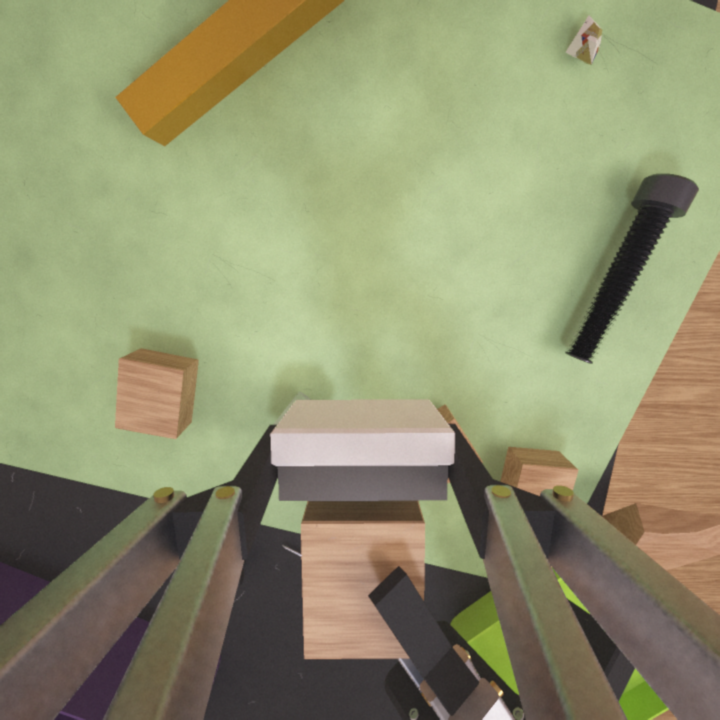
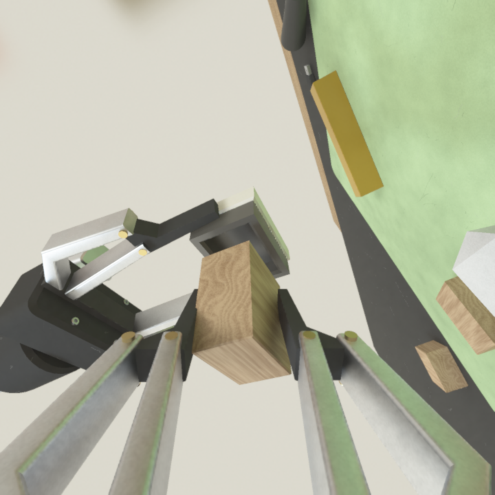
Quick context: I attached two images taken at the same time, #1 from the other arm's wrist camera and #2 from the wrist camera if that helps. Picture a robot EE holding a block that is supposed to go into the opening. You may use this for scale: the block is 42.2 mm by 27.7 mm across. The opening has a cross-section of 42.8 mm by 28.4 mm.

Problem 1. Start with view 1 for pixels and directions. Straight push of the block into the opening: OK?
Yes. It's lined up and straight, so guide it straight in.

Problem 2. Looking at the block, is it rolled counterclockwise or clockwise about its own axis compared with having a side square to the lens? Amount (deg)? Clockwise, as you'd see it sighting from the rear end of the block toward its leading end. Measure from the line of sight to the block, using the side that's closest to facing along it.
0°

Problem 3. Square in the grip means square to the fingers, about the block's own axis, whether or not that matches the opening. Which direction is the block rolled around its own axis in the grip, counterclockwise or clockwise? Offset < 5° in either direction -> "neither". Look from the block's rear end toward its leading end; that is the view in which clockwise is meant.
counterclockwise

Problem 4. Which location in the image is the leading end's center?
[362, 502]

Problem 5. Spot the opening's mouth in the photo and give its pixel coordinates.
[362, 475]

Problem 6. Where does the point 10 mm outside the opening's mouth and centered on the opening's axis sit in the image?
[362, 500]

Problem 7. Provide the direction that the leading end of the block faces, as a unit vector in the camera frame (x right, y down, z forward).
[-0.01, -0.99, -0.12]

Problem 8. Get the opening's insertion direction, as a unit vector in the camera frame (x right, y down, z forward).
[-0.01, -0.99, -0.12]

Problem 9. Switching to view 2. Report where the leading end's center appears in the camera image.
[243, 271]

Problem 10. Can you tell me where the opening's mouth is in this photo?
[243, 258]

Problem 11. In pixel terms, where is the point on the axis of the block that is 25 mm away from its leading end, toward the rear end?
[244, 310]

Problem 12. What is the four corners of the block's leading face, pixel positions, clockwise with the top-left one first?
[203, 257], [248, 240], [278, 284], [239, 296]

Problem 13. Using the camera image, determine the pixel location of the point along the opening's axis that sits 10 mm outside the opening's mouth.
[243, 271]

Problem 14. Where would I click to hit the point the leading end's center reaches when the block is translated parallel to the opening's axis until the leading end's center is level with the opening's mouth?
[243, 258]

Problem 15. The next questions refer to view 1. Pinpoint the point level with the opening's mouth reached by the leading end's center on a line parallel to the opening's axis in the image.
[362, 475]
